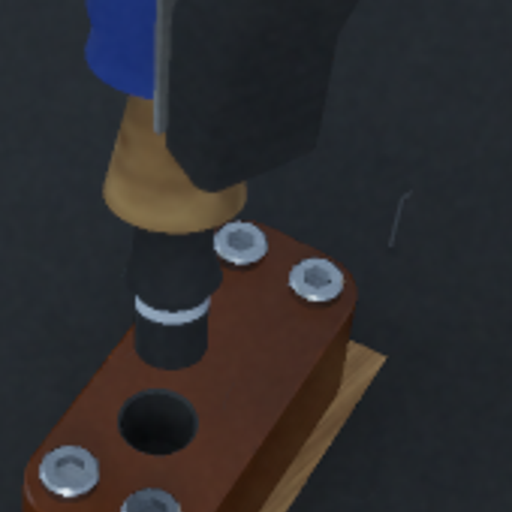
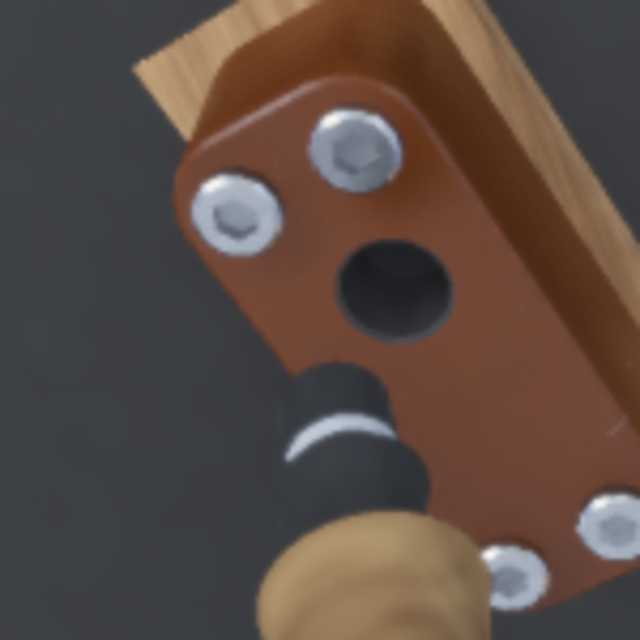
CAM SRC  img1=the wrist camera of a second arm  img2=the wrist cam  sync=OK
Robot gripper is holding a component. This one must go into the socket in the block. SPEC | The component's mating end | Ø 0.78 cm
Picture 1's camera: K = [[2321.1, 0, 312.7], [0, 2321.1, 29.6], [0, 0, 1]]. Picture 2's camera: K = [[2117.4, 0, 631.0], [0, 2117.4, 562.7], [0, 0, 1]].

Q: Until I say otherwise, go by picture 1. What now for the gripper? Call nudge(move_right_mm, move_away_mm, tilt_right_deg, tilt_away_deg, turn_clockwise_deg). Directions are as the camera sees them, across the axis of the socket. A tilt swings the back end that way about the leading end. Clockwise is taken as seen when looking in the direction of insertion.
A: nudge(-0.7, 2.7, 3, -15, 0)
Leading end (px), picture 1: (170, 348)
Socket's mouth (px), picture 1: (158, 421)
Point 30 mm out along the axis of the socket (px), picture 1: (172, 252)
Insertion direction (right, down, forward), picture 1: [-0.10, 0.70, 0.71]
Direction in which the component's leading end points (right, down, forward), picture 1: [-0.05, 0.86, 0.51]
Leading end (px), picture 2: (332, 404)
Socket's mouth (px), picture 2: (394, 291)
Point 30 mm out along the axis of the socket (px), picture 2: (351, 523)
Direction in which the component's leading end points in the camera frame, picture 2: [-0.23, -0.66, 0.71]
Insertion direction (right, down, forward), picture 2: [0.00, -0.60, 0.80]
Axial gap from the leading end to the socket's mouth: 17.3 mm
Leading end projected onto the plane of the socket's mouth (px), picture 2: (359, 280)
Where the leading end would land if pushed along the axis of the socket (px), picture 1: (162, 442)
